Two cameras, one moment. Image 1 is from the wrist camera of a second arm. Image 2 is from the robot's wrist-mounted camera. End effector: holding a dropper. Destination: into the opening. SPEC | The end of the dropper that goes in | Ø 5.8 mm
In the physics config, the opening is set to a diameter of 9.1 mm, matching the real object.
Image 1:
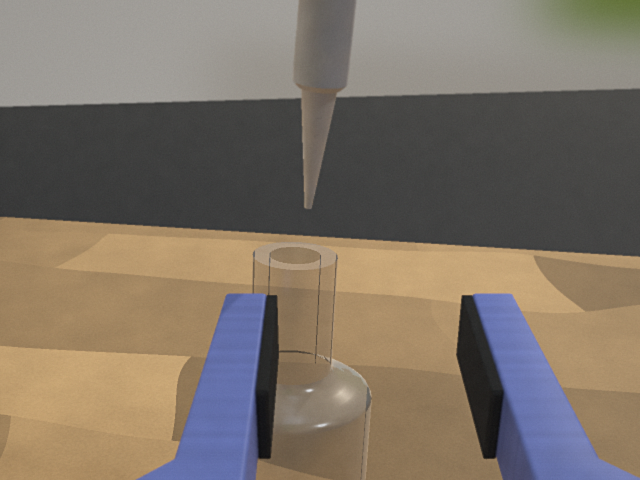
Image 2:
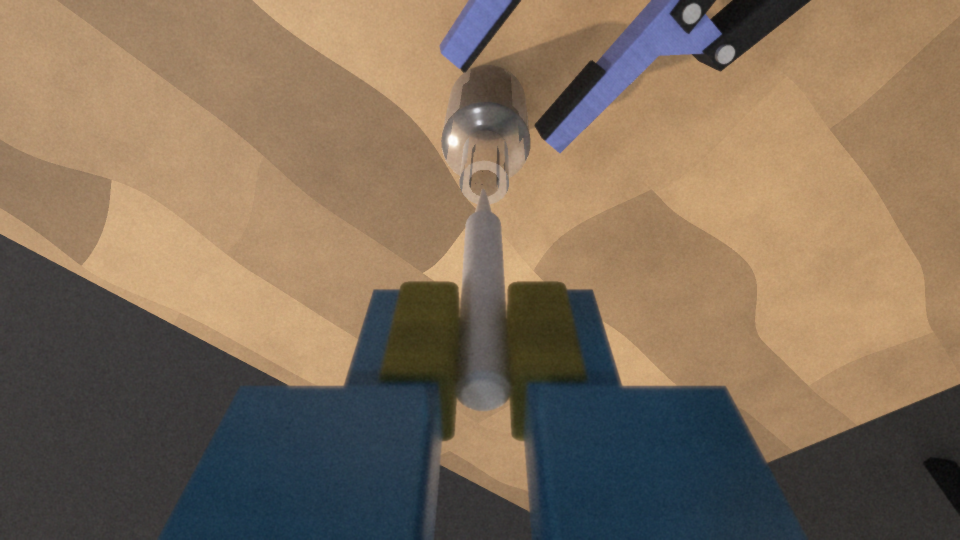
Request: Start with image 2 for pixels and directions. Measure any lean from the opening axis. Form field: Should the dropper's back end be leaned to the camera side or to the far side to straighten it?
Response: The back end should be leaned 6° to the far side.
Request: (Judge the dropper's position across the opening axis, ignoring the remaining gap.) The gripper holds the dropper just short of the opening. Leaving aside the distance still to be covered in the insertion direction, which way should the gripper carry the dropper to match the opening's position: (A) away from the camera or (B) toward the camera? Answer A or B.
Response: A
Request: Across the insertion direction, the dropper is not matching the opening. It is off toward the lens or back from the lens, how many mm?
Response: Toward the lens, 2.8 mm.
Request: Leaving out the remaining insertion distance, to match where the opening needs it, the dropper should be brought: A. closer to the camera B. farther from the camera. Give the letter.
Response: B
